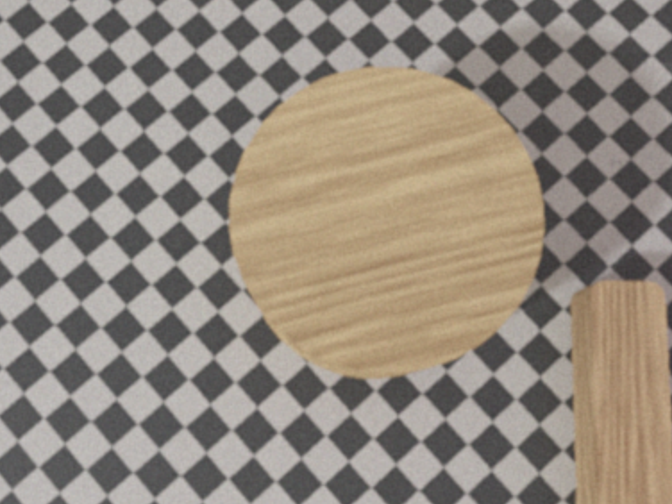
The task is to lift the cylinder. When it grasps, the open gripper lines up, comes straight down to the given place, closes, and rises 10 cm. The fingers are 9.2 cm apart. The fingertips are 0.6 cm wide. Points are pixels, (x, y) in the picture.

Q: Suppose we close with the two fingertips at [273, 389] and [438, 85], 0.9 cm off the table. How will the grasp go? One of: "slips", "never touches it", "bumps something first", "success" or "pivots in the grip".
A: success
